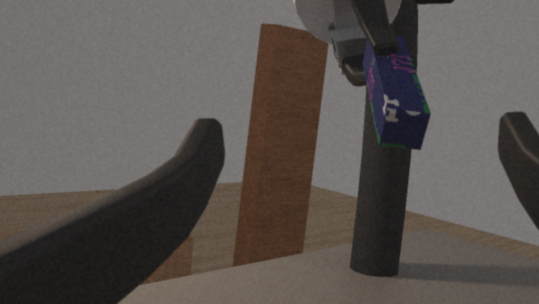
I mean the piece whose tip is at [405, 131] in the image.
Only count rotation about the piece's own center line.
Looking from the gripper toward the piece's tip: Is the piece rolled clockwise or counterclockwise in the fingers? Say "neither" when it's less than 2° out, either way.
counterclockwise

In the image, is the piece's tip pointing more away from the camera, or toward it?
toward
